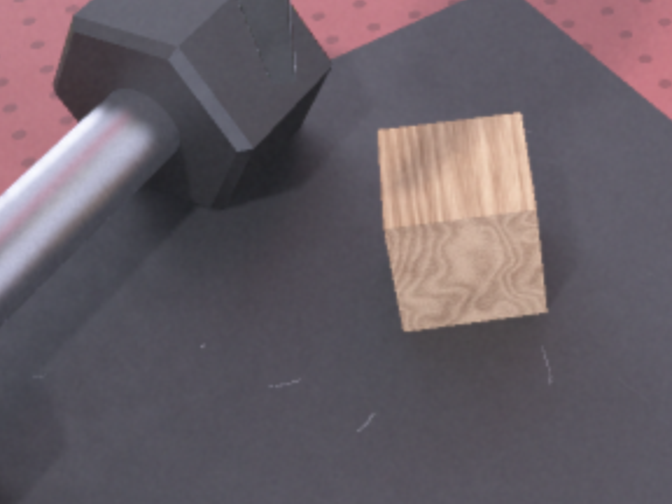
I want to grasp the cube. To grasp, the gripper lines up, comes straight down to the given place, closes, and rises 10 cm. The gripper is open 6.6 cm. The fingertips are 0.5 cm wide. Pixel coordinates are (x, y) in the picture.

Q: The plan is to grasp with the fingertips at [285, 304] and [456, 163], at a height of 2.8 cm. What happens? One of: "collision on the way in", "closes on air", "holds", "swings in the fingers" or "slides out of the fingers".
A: collision on the way in
